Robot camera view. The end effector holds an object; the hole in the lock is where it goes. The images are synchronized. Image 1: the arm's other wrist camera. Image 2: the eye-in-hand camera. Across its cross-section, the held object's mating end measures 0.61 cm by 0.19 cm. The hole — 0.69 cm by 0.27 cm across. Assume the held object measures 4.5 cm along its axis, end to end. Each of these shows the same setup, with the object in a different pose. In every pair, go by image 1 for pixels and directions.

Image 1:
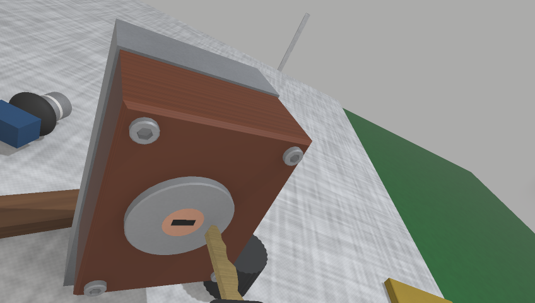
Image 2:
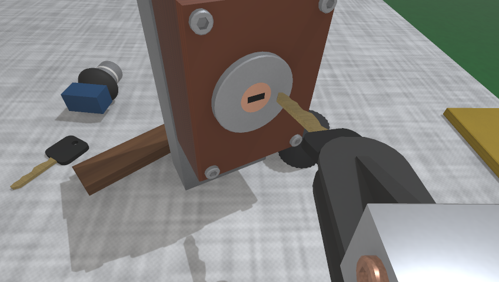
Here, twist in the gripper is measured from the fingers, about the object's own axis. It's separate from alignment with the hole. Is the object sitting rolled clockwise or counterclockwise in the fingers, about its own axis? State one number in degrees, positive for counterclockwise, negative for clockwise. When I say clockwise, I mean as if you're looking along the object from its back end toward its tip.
-12
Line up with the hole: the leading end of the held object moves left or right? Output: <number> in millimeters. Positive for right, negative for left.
-7.8
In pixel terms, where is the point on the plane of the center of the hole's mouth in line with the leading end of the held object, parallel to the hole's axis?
[211, 224]

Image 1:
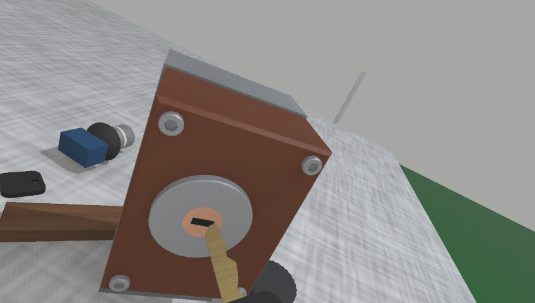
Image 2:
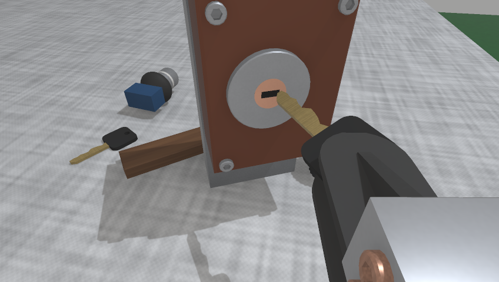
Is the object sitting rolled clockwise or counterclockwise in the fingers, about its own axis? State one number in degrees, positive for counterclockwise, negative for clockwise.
22
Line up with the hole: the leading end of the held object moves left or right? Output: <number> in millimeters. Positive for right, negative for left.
-3.1
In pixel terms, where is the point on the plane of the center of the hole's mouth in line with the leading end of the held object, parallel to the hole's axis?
[212, 223]
